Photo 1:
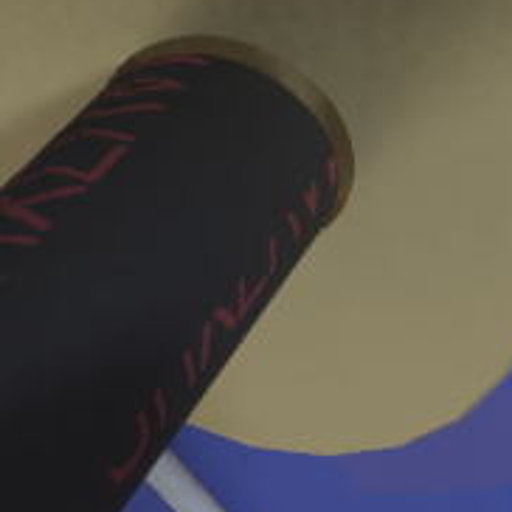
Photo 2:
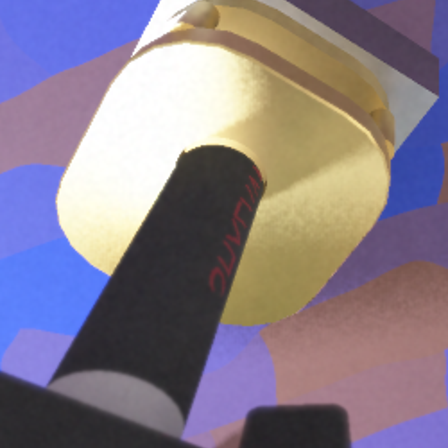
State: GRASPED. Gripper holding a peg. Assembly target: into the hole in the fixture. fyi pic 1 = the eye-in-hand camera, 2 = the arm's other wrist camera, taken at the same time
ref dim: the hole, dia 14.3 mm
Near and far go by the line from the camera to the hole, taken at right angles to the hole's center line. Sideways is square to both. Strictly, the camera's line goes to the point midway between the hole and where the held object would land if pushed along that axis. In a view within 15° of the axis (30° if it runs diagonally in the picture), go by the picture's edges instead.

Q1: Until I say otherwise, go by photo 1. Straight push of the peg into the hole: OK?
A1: Yes. It's lined up and straight, so push it straight in.

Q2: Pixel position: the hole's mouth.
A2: (227,147)

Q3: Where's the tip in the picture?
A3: (225,148)

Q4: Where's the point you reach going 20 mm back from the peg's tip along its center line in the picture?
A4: (45,359)

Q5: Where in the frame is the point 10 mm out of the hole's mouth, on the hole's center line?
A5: (145,242)

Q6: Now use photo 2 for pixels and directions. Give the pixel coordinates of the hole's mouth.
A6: (221,176)

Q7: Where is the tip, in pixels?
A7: (221,177)

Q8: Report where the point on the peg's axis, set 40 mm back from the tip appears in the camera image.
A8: (122,396)

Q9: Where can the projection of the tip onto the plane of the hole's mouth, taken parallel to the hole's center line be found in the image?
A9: (221,176)

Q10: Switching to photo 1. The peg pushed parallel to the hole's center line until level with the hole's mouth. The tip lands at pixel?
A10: (226,147)
